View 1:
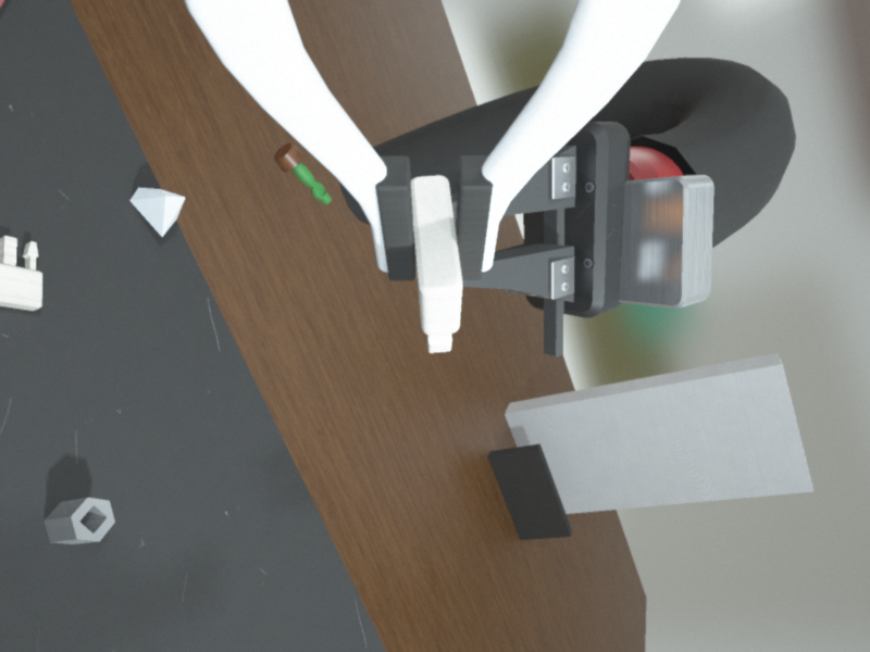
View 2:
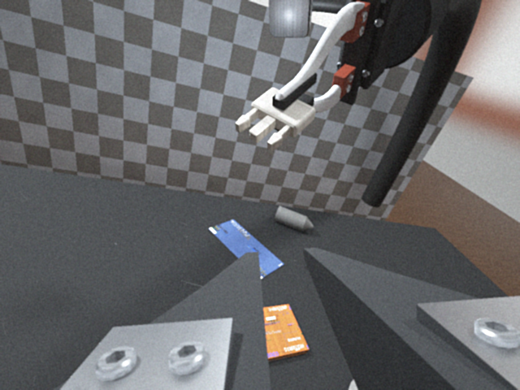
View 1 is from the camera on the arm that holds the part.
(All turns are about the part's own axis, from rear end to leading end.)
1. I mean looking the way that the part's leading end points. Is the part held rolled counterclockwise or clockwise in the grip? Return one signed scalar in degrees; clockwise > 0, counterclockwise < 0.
-5
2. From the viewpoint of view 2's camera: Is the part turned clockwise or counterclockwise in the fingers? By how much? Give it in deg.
Clockwise, 5 deg
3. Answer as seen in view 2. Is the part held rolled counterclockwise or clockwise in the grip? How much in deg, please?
Clockwise, 5 deg
